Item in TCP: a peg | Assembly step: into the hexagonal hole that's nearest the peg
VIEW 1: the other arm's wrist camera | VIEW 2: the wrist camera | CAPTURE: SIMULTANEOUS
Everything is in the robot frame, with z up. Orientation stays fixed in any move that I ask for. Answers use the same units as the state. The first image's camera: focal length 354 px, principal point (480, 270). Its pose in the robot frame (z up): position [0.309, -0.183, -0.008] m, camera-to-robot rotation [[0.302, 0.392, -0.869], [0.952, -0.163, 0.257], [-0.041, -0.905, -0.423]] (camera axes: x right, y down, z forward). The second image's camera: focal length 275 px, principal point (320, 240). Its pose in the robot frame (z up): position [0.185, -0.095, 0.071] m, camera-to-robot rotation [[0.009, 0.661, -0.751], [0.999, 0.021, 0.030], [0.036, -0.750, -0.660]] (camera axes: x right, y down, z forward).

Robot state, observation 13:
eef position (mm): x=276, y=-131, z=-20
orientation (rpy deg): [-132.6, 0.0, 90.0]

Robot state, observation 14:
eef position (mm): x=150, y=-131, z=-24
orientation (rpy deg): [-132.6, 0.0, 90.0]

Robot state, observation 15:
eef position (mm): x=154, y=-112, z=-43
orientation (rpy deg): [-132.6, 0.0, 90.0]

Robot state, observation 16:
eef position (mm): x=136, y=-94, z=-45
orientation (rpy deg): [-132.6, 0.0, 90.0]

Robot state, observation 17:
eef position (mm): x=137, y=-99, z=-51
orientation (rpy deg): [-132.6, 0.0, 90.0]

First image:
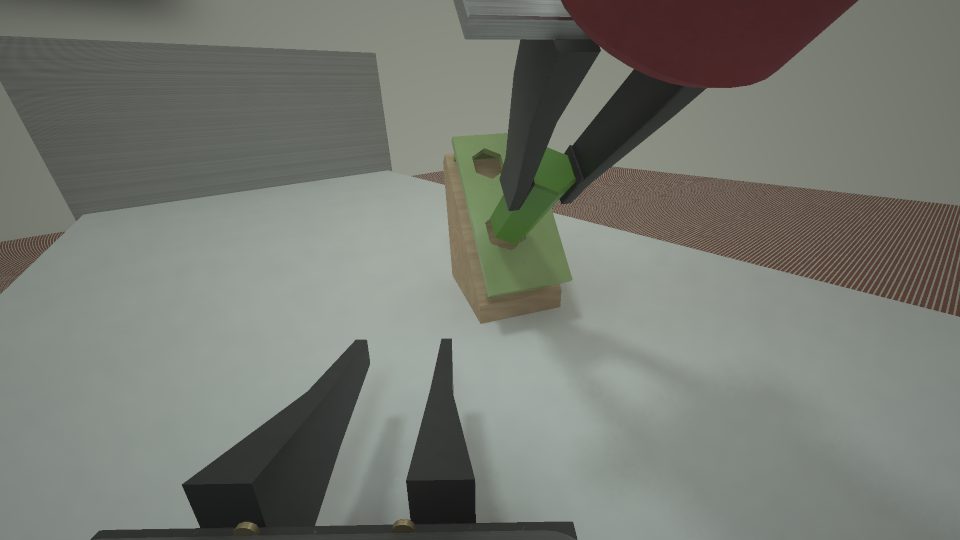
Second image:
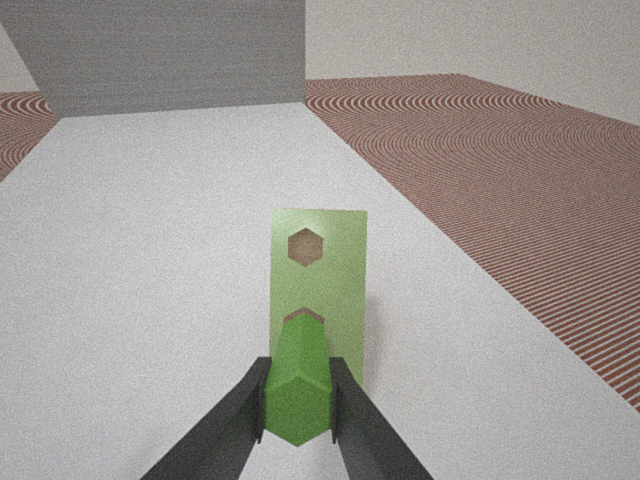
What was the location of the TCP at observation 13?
x=276, y=-131, z=-20
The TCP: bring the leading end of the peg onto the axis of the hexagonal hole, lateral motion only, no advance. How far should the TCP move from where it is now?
x=0, y=0, z=0
